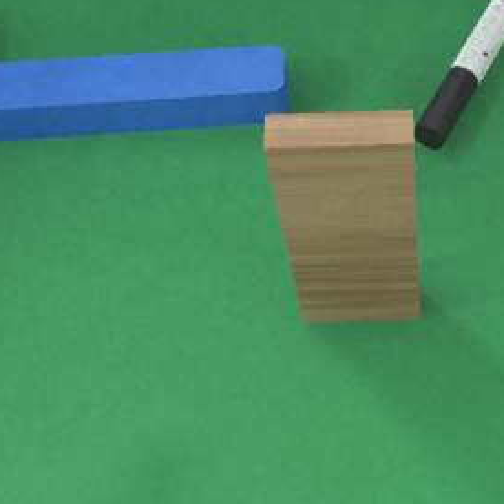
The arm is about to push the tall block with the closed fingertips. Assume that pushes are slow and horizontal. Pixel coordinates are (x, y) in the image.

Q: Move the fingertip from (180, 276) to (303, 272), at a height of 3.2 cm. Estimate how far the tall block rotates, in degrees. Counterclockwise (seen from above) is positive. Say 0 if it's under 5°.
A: 0
